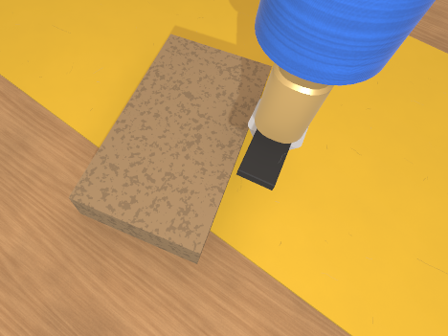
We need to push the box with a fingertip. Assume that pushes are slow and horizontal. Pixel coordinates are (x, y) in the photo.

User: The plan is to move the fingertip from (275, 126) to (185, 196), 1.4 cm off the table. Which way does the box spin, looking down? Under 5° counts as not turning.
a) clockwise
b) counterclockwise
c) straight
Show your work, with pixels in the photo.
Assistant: In the photo, it goes mostly left.
The center of mass is at (182, 135).
The push's line passes below the center of mass.
Pushing left, below the center of mass, turns it clockwise.
Answer: a
